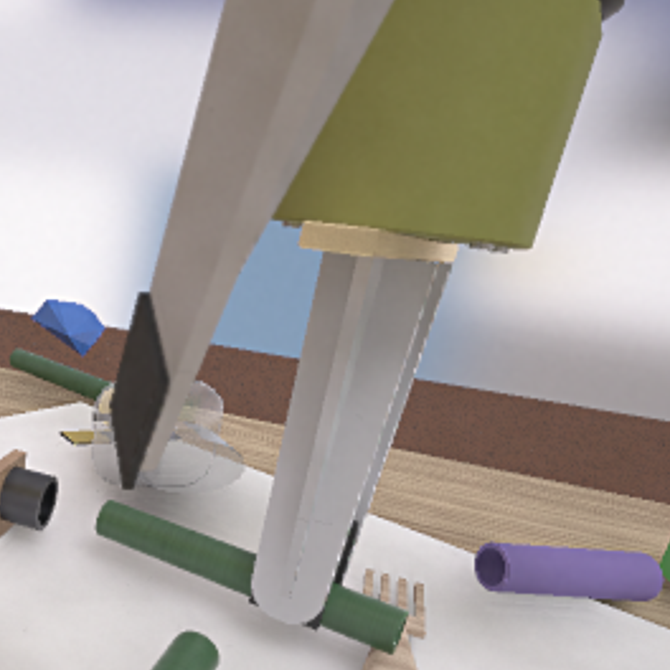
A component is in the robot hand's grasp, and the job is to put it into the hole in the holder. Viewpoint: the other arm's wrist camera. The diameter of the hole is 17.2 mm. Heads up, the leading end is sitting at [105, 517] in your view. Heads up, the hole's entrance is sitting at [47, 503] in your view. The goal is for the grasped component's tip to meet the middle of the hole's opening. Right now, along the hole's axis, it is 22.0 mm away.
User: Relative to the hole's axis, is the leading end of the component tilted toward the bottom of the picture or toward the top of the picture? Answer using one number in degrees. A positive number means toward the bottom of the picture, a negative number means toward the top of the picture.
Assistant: -5

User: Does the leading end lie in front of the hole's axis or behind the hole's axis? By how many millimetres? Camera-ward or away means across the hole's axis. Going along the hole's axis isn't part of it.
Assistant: Hard to tell from this view: probably between 8.0 mm in front and 6.0 mm behind. I'd look again from closer, or from another side.

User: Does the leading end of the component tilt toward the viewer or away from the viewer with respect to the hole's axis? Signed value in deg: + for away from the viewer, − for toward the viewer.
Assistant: 11

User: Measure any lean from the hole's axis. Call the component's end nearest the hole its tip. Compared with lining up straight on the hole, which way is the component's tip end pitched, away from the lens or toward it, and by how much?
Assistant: Away from the lens, 11°

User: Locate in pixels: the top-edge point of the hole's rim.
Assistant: [53, 481]

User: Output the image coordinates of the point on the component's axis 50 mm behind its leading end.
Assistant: [238, 569]

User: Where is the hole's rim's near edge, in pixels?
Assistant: [40, 501]

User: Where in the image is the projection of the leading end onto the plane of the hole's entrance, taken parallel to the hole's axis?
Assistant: [50, 501]
